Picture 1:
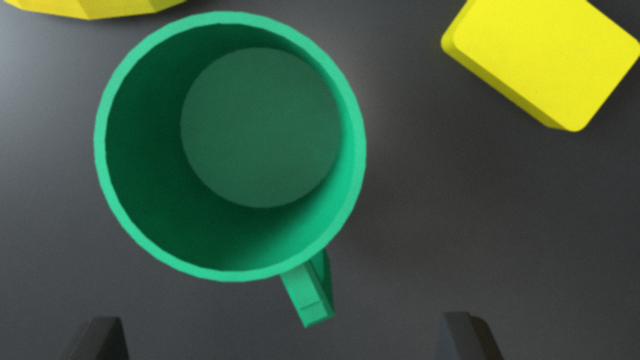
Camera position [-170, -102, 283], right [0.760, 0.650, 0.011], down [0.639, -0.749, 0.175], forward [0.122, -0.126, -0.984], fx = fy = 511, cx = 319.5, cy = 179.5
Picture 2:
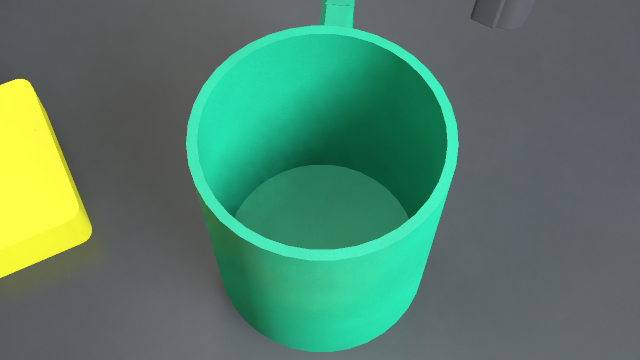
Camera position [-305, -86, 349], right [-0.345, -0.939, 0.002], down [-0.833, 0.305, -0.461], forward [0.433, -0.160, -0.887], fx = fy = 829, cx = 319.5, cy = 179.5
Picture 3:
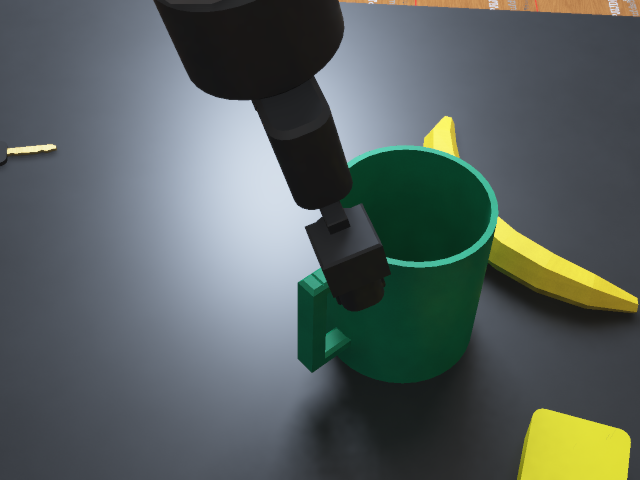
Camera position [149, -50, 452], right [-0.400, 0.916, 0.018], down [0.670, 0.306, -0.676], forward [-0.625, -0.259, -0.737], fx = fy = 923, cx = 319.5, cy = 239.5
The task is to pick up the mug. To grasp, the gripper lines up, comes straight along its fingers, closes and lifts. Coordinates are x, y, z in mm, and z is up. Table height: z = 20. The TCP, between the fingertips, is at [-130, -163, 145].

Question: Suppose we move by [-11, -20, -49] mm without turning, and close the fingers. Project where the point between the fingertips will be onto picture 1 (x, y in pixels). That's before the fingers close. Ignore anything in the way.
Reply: [235, 300]

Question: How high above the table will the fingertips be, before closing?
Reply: 76 mm

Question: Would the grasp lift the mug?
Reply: Yes.

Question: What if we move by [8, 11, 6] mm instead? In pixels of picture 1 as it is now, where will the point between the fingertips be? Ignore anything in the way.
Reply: [329, 343]

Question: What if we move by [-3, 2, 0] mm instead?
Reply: [277, 332]
